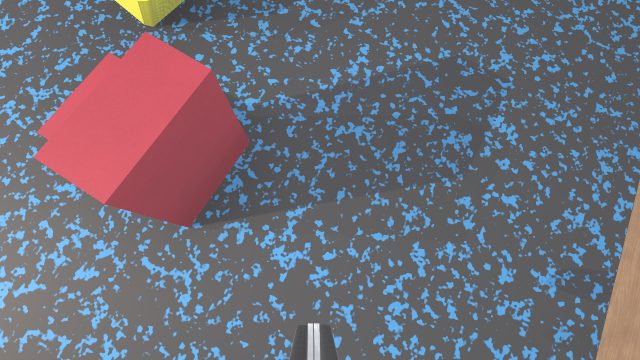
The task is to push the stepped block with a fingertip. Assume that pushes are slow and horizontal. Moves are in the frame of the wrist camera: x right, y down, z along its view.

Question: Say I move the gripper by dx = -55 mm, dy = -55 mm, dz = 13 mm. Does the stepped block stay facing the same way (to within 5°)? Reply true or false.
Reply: true
